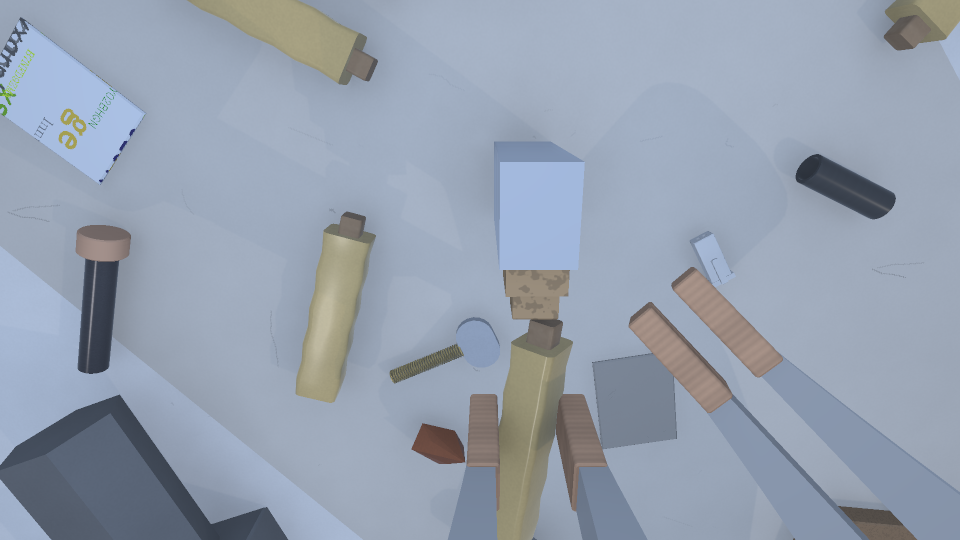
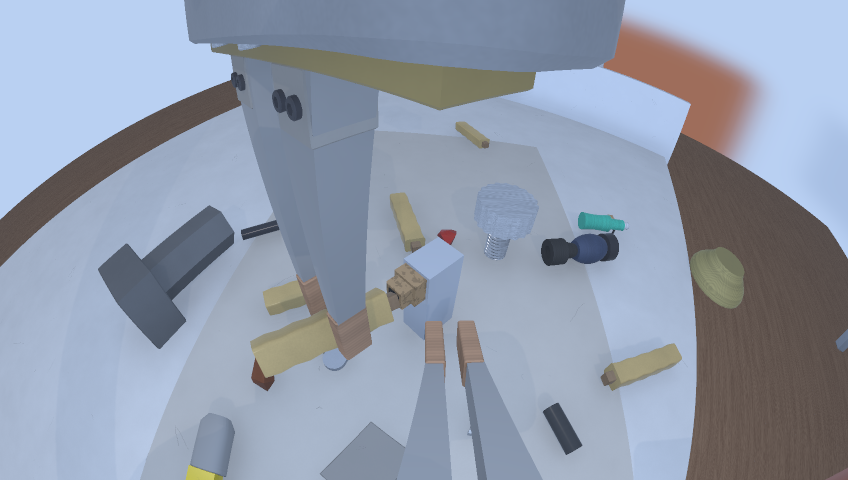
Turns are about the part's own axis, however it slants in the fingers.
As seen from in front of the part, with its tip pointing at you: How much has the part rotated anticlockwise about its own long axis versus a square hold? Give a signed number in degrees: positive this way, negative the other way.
-31
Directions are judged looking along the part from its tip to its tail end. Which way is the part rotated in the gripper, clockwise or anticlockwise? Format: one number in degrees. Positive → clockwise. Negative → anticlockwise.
31
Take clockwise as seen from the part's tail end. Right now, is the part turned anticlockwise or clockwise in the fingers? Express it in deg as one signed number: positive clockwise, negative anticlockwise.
-31
